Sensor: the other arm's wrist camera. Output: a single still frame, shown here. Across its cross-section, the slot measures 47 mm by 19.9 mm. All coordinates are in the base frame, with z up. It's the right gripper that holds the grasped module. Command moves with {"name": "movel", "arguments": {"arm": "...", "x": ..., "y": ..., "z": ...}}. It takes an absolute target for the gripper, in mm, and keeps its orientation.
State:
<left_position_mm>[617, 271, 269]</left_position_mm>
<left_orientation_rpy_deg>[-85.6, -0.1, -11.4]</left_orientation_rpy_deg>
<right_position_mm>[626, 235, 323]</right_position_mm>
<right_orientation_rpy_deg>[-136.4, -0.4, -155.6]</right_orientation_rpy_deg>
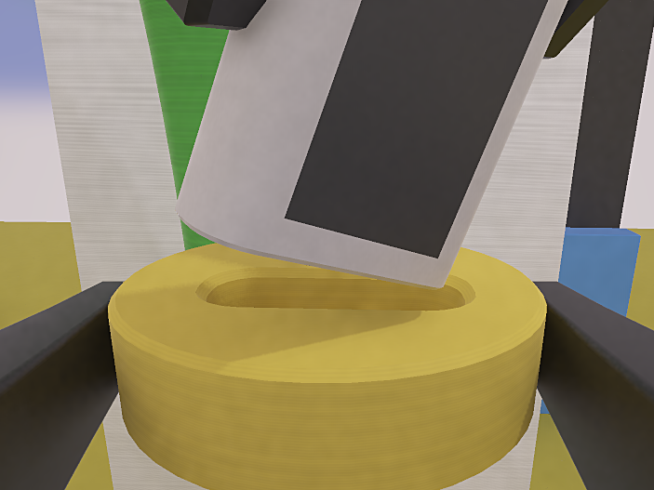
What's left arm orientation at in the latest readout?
[-85.6, -0.1, -11.4]
